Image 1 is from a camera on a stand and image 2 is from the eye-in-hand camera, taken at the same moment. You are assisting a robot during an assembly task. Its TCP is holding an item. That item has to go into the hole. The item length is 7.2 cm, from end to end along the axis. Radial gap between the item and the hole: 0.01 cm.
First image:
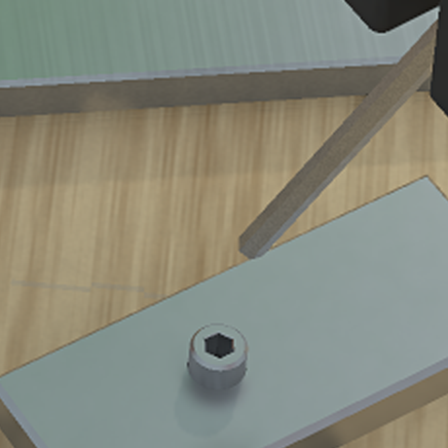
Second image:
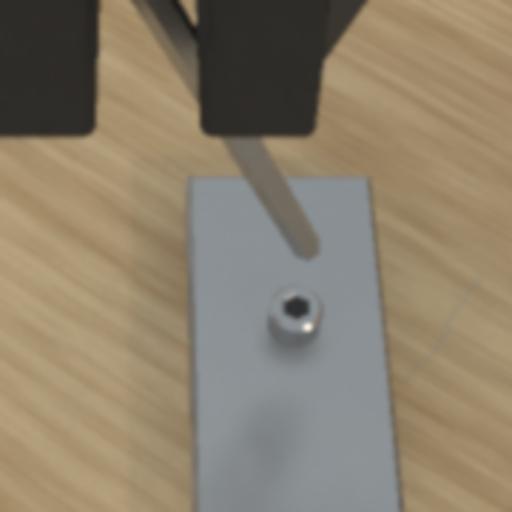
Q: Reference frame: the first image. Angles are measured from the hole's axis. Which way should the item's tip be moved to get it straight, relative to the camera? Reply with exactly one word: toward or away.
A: toward

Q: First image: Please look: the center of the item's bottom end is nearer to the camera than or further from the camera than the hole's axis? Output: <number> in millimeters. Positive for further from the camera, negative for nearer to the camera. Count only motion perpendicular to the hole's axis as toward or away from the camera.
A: 1

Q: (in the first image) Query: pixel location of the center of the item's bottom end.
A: (249, 247)

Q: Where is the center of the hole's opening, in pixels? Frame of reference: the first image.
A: (219, 345)

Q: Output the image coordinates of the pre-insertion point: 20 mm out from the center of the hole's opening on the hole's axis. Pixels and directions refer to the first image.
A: (232, 229)

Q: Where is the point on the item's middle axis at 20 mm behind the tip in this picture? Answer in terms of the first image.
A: (336, 153)

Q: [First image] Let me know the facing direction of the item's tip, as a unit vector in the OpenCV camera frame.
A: [-0.34, 0.47, 0.82]

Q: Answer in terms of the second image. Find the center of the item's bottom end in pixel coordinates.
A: (307, 248)

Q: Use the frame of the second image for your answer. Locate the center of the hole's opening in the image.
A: (296, 306)

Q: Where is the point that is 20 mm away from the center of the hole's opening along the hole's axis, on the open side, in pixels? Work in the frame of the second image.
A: (311, 205)

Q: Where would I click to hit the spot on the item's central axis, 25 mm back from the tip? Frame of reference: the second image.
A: (254, 161)

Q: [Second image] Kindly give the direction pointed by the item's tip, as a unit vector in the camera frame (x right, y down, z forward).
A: [0.29, 0.39, 0.88]

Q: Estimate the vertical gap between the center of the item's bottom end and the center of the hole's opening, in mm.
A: 16

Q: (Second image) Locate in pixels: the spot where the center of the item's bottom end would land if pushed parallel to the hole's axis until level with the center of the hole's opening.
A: (296, 324)

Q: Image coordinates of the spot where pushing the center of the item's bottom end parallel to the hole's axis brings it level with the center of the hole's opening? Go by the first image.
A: (238, 337)

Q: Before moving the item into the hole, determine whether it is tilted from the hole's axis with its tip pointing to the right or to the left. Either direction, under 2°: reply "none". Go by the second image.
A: right

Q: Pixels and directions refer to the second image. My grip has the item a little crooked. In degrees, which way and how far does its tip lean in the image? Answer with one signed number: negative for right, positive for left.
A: -14°
